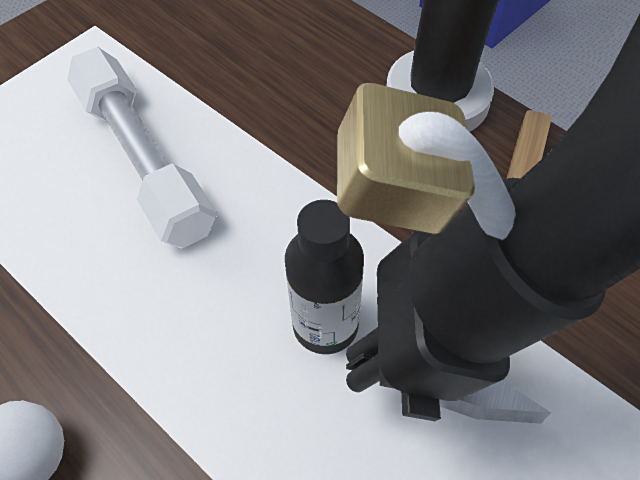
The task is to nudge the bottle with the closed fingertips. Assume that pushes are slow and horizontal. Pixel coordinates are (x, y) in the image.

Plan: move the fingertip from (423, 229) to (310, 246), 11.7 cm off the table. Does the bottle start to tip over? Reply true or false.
true
